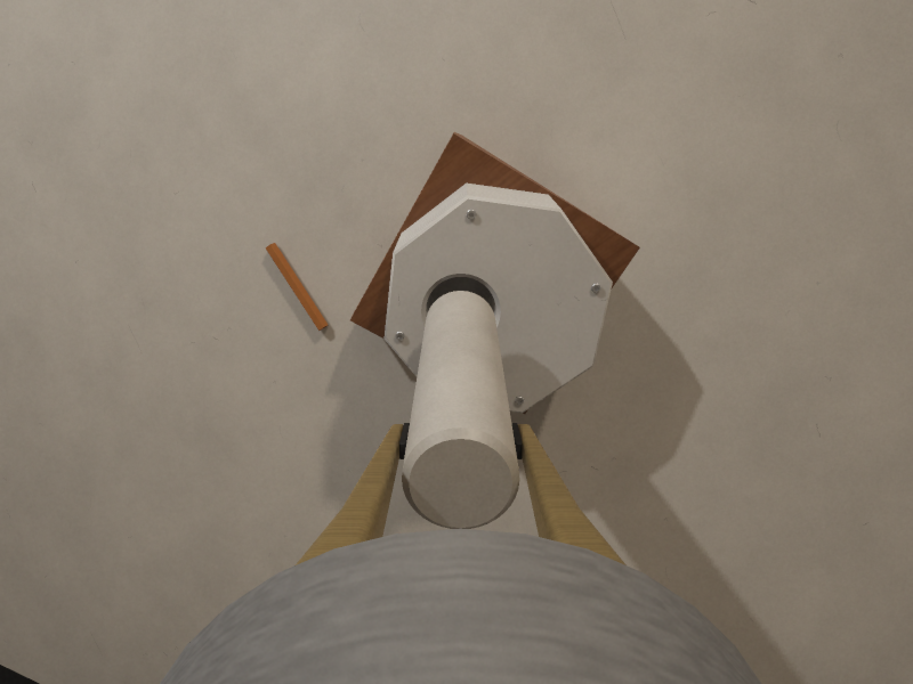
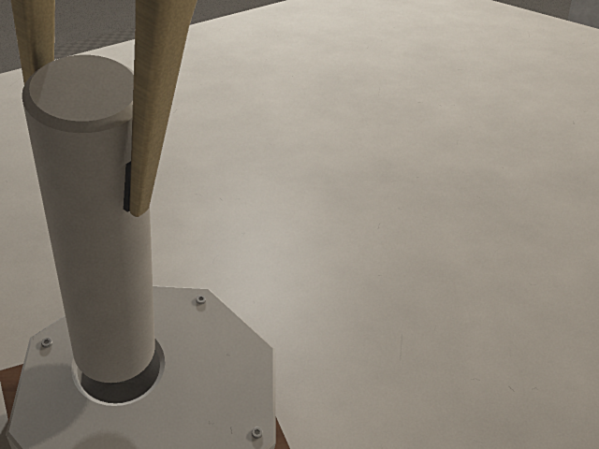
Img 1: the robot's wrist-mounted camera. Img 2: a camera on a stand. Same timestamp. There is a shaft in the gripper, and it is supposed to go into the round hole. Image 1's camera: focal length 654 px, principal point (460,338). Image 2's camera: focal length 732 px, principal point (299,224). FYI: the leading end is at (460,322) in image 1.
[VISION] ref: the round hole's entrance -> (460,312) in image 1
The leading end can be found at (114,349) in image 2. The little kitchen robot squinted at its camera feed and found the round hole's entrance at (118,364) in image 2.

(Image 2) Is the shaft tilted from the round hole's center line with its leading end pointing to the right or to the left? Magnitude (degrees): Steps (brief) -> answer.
Leading end at (114,349)
50 mm back along its center line: (105,269)
If it were straight, that would be at (105,269)
The difference has a component of 0.0 px to the right
At about 3.17 px/mm, that's 0.0 / 3.17 = 0.0 mm
Its back end leans asin(0.0 / 50) = 0° that way
So: 0 deg
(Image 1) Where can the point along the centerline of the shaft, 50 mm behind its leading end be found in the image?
(460,367)
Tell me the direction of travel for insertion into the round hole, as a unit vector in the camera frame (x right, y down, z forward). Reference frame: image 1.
[0.00, -0.35, 0.94]
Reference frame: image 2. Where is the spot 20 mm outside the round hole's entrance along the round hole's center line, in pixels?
(115,336)
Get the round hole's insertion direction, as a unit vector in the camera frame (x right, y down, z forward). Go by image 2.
[-0.13, 0.65, 0.75]
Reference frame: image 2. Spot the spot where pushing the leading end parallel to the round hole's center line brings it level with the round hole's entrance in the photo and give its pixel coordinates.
(116,365)
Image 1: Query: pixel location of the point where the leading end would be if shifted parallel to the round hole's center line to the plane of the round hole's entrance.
(460,314)
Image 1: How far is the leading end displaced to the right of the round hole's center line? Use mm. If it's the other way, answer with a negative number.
-0.1
